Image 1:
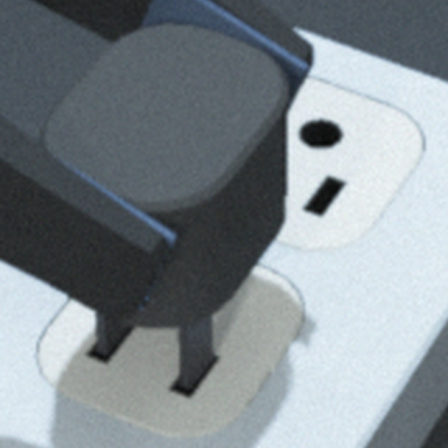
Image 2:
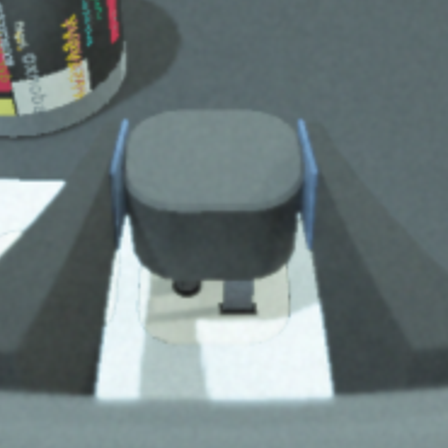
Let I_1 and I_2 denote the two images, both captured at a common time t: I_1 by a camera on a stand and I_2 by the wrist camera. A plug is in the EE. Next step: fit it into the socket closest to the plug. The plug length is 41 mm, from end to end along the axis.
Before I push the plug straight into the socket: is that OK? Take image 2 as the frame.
Yes. It's lined up and straight, so guide it straight in.

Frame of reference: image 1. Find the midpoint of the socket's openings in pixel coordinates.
(172, 330)

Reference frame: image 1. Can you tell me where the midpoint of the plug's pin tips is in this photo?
(174, 331)

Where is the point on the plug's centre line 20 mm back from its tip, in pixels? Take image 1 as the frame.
(169, 227)

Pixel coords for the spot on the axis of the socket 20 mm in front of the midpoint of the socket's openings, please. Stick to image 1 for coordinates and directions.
(167, 227)

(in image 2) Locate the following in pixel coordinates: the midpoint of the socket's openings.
(213, 285)

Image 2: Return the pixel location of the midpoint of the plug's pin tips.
(213, 283)

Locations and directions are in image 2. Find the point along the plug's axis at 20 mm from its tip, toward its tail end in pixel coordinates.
(213, 226)

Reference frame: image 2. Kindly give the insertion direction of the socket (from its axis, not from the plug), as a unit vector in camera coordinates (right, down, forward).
[0.00, 0.76, 0.65]

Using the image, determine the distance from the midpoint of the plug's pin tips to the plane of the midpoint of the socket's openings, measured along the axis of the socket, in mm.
0.2

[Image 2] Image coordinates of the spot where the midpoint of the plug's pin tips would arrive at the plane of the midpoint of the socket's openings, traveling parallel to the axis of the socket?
(213, 283)

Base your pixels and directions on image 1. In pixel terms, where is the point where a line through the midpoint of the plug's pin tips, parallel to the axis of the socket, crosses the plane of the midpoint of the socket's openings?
(174, 331)
